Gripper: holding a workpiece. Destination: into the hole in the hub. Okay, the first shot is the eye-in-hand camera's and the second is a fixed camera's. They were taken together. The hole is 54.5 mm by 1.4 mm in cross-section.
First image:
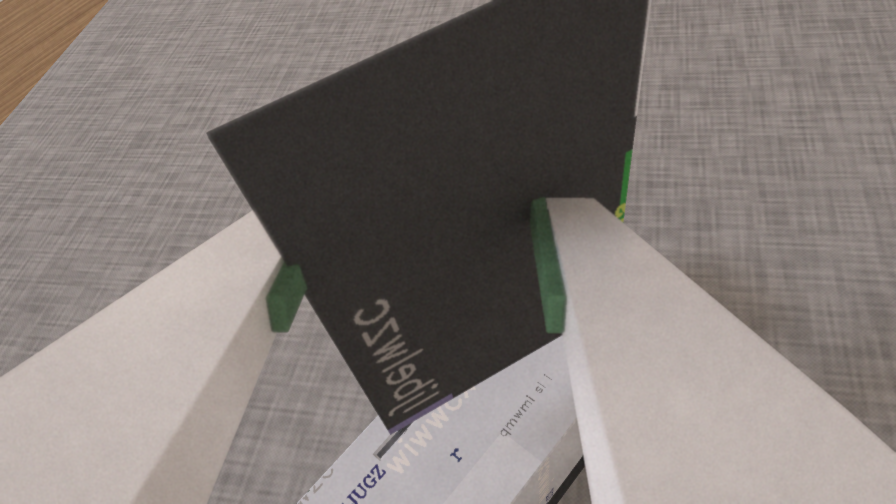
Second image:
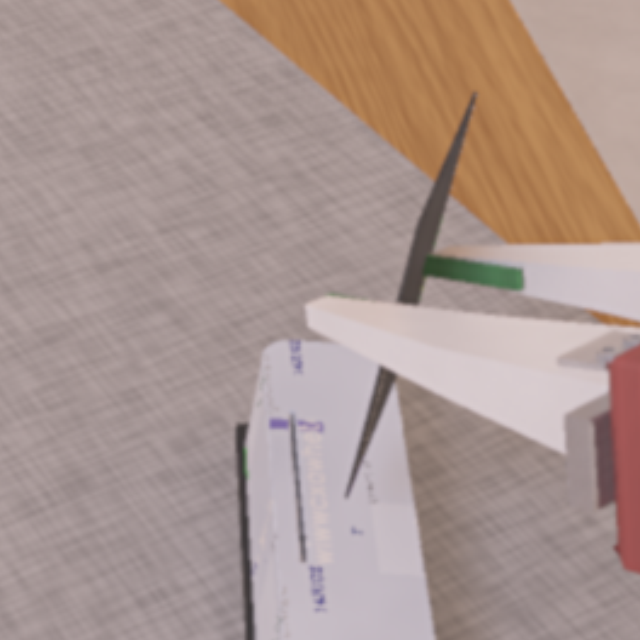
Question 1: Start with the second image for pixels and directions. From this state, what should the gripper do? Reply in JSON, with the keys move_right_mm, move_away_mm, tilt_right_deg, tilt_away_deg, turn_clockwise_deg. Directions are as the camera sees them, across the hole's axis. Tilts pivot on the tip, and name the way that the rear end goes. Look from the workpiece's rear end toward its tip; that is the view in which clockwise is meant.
{"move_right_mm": -15.7, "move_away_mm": -4.4, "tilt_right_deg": 0, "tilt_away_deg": 2, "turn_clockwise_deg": -20}
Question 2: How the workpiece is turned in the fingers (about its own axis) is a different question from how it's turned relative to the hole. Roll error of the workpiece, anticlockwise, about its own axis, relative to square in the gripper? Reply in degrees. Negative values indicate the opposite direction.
30
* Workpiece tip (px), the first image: [504, 366]
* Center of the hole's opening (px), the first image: [455, 369]
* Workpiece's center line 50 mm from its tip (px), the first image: [481, 225]
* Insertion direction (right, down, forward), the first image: [0.11, 0.58, 0.81]
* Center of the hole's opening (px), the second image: [298, 483]
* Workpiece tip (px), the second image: [374, 427]
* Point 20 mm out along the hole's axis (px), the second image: [310, 428]
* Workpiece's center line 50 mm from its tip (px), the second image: [415, 278]
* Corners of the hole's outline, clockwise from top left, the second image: [289, 413], [294, 414], [307, 558], [301, 558]
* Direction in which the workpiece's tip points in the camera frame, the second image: [-0.09, 0.72, 0.69]
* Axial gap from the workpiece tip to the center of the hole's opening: 21.3 mm
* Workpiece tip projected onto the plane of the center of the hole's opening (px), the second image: [359, 486]
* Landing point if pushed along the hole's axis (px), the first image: [509, 407]
